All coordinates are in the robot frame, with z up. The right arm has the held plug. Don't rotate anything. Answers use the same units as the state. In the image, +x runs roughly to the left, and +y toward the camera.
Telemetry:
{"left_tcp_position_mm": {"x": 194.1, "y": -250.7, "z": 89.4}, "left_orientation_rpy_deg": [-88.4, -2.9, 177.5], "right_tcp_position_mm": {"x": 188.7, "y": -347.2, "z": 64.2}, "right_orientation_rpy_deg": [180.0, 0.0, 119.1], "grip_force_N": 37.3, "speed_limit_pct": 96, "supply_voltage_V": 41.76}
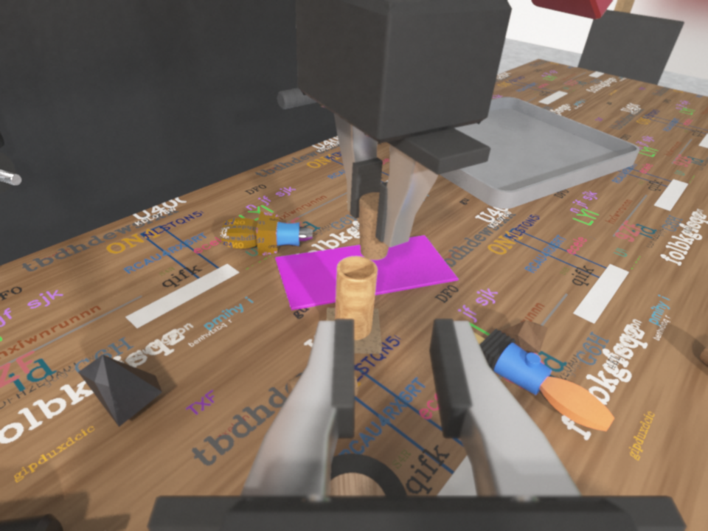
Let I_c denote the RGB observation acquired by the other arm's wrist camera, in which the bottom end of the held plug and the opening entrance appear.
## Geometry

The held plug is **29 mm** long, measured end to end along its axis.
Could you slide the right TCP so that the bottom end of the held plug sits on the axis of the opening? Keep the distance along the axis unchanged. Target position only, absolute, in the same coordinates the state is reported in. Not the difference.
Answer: {"x": 197.3, "y": -337.8, "z": 64.2}
